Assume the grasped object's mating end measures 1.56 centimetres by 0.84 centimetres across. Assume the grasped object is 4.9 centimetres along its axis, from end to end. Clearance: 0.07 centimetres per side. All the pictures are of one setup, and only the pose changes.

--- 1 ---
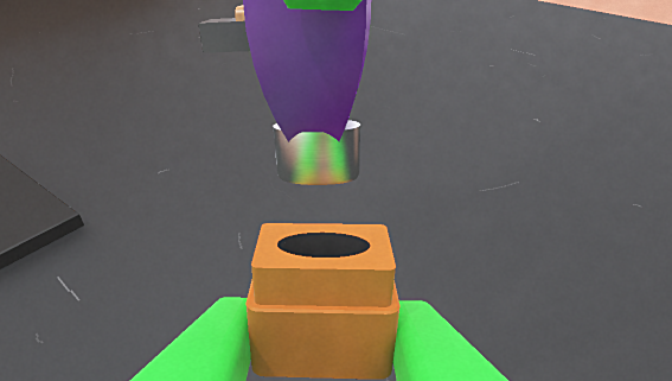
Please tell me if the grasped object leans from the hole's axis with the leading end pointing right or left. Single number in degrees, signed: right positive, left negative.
3

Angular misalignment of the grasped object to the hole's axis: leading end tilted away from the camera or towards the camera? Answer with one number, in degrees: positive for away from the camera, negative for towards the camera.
1

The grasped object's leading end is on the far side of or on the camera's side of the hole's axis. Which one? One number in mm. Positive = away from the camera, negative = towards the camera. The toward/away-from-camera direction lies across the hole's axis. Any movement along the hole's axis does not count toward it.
9.2
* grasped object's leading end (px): (318, 176)
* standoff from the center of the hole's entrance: 9.5 mm

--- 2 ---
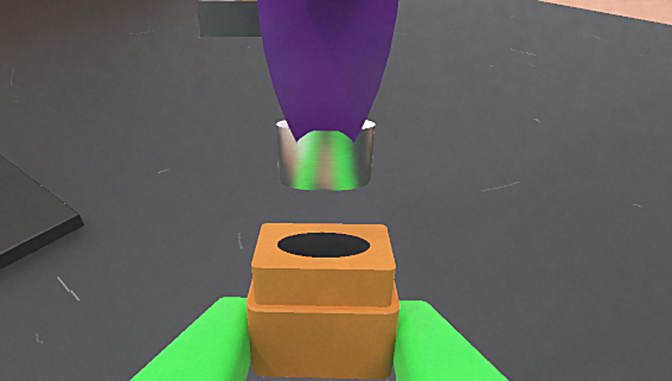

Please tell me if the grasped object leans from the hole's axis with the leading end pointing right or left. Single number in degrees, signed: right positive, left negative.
0

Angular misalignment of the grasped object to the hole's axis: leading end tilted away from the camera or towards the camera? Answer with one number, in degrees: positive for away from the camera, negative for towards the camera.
0

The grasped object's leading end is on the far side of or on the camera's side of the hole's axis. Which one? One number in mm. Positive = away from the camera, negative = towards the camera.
0.0
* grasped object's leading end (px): (324, 181)
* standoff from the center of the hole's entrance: 12.0 mm

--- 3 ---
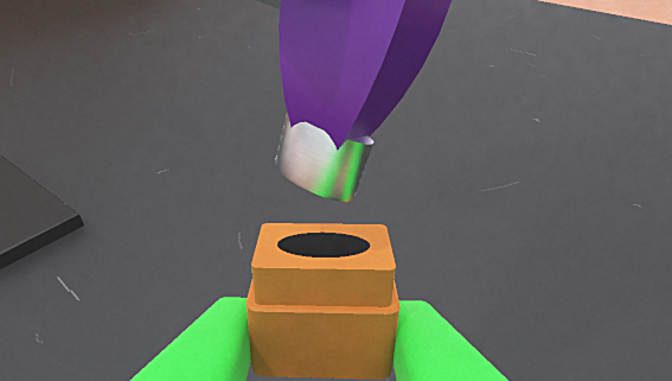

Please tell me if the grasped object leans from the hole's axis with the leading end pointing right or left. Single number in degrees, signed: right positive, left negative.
-15

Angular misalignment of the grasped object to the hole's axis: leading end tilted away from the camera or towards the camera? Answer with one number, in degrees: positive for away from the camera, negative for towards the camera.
0

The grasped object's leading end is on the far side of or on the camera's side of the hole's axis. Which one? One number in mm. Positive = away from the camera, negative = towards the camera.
-2.3
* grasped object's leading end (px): (313, 181)
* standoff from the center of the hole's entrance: 12.9 mm

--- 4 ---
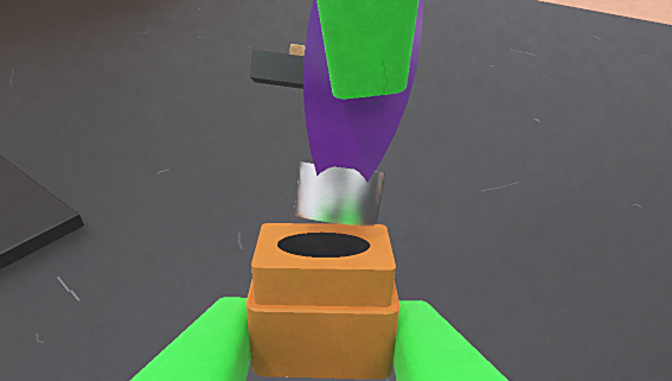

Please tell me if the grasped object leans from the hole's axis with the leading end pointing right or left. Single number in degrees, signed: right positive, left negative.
-7

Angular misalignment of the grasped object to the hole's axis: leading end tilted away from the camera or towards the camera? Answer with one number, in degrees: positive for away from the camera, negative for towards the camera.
-18

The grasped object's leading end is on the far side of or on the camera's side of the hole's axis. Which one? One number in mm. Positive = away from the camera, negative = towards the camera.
3.8
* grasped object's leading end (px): (335, 220)
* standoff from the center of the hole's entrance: 3.1 mm
